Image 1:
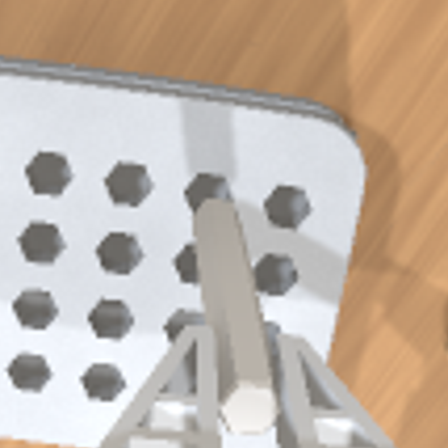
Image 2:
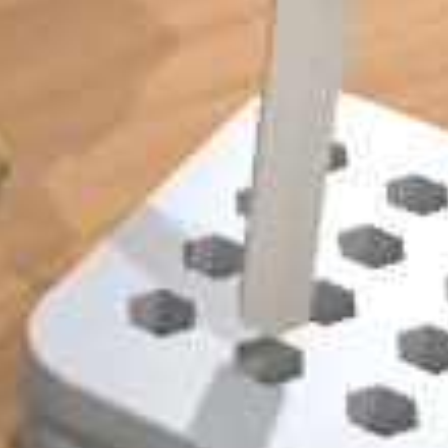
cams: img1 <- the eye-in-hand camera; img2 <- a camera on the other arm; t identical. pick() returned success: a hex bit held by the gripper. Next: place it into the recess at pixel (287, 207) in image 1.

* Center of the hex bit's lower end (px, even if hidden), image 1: (216, 218)
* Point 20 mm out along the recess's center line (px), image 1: (297, 241)
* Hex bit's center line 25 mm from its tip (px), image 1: (226, 273)
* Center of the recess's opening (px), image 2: (161, 312)
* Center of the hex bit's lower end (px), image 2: (271, 316)
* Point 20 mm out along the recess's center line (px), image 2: (176, 188)
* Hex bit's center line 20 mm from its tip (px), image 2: (288, 182)
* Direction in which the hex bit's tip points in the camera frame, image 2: [0.00, 0.81, 0.59]
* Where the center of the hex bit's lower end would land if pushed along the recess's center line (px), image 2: (267, 341)
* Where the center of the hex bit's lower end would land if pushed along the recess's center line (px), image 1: (215, 211)
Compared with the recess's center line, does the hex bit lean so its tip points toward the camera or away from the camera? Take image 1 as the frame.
Toward
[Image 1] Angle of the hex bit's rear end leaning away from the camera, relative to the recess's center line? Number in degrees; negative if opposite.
4
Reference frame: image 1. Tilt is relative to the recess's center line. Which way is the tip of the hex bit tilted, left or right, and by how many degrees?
Left, 2 degrees
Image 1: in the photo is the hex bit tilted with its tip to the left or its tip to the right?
left
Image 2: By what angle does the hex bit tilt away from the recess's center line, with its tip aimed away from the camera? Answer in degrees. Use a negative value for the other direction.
-4
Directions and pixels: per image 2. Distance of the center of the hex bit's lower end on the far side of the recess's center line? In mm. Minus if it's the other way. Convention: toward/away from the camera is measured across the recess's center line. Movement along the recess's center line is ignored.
-3
